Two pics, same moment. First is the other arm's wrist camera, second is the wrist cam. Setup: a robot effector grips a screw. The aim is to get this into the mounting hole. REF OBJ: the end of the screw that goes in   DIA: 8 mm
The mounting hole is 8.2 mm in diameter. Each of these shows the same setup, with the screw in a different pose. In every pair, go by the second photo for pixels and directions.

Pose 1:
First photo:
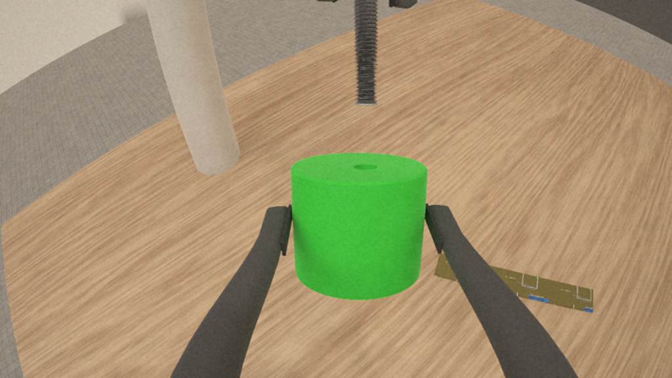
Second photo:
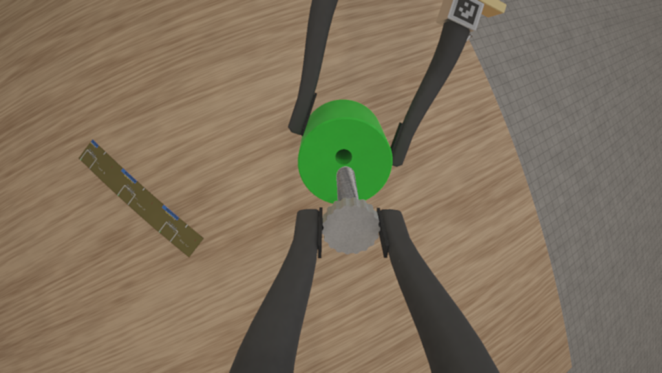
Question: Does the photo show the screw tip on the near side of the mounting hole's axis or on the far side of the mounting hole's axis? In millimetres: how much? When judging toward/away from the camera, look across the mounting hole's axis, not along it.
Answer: 0.0 mm
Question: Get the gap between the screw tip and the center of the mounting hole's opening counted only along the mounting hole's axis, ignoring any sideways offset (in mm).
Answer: 20.6

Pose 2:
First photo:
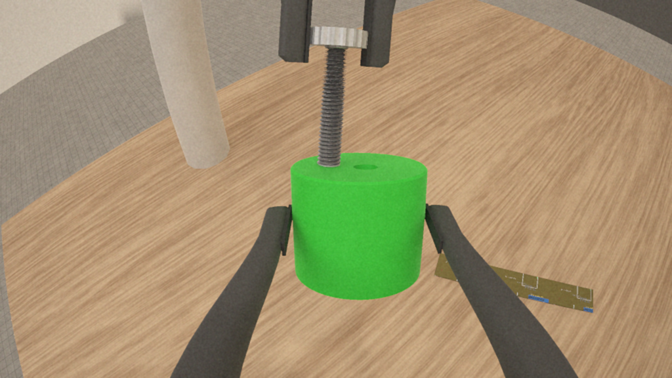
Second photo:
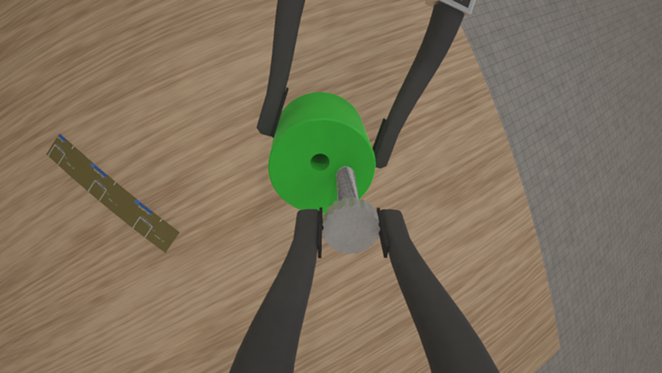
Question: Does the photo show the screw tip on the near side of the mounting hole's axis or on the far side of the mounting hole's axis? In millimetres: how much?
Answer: 7.2 mm to the far side
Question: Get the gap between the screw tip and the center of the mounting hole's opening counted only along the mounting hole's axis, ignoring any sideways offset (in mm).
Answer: 0.5

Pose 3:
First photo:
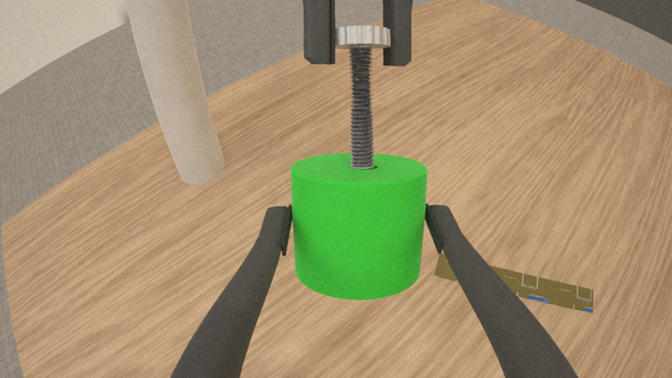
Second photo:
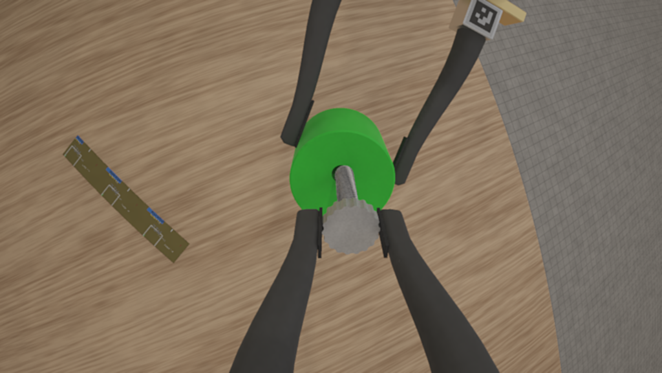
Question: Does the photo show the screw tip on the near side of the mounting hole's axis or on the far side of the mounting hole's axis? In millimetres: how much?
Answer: 0.2 mm to the near side
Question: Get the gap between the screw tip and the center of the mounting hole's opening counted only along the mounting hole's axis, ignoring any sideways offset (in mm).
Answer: 0.2
